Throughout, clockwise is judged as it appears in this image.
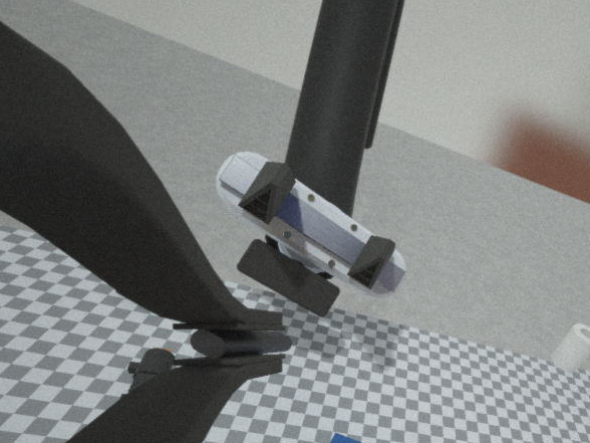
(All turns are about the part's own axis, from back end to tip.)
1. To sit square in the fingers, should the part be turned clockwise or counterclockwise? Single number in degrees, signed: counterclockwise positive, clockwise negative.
27

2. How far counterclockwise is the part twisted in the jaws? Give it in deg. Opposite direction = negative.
-27
